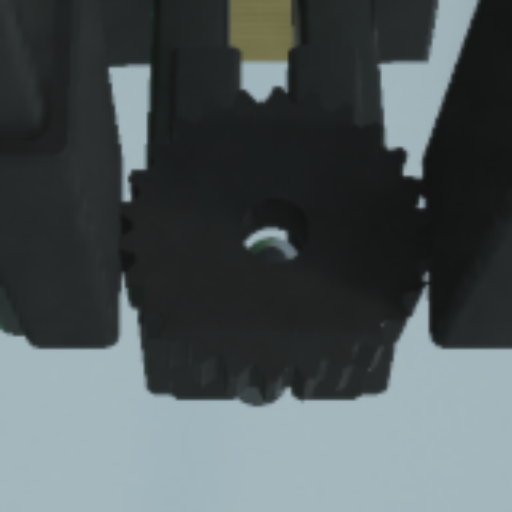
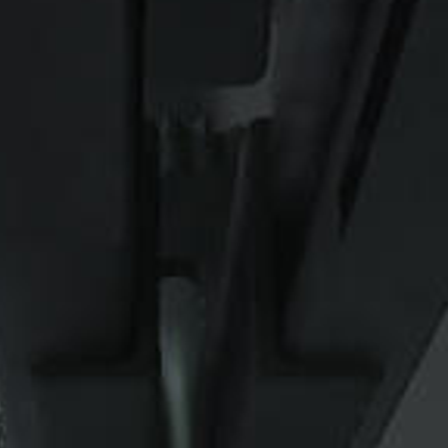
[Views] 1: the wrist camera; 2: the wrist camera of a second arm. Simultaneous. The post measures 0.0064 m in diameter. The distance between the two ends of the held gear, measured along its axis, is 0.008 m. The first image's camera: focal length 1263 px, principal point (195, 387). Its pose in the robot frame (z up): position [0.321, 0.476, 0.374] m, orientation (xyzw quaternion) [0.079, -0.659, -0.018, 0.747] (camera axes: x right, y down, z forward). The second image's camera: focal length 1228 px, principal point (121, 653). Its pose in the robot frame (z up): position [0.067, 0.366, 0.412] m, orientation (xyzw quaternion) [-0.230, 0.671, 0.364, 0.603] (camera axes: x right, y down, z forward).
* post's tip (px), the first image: (271, 263)
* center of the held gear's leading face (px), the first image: (272, 258)
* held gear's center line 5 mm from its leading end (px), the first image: (274, 240)
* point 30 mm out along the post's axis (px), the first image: (279, 193)
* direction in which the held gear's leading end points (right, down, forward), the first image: [0.02, 0.27, 0.96]
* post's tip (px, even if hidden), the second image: (174, 294)
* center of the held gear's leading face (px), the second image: (173, 280)
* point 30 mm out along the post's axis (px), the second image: (168, 157)
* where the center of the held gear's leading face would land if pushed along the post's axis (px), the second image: (174, 294)
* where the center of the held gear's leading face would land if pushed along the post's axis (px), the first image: (271, 263)

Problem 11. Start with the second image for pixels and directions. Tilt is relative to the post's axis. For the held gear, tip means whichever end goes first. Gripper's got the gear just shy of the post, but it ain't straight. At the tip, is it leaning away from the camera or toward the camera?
Away

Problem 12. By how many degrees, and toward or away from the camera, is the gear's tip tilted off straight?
10 degrees, away from the camera.

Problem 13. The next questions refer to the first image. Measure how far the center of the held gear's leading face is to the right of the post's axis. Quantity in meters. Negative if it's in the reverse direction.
0.0000
